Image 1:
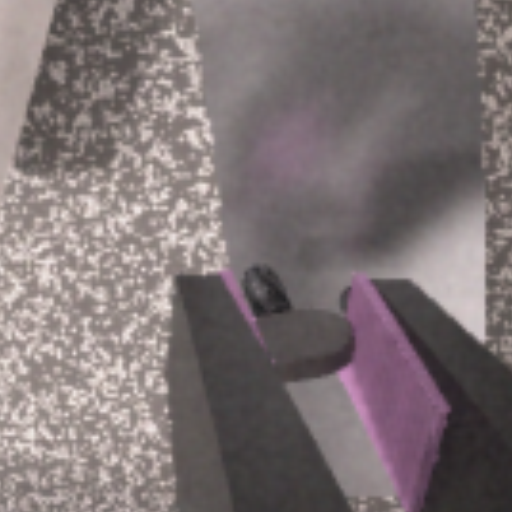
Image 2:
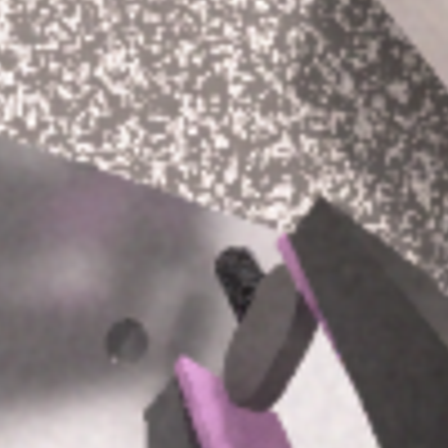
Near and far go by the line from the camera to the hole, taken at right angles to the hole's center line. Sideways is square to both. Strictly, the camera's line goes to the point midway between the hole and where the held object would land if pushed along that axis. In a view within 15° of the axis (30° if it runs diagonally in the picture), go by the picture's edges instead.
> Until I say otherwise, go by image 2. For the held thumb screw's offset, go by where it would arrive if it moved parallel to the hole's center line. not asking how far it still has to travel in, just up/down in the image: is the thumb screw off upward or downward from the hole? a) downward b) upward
b
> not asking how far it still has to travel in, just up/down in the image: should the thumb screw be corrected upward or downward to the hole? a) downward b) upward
a
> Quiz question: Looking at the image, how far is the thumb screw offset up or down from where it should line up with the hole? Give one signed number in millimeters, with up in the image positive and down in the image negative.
+13.6 mm
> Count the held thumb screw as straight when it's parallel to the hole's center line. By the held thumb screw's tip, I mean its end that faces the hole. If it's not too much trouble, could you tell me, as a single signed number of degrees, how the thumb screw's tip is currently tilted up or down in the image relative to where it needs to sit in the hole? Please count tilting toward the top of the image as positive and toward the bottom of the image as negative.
+18°
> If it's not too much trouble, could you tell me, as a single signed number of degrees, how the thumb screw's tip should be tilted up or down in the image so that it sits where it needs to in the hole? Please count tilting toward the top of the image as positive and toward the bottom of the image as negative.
-18°
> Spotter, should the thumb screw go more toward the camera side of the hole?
Yes
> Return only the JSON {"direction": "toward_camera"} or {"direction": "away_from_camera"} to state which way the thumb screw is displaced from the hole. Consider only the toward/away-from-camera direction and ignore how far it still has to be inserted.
{"direction": "away_from_camera"}
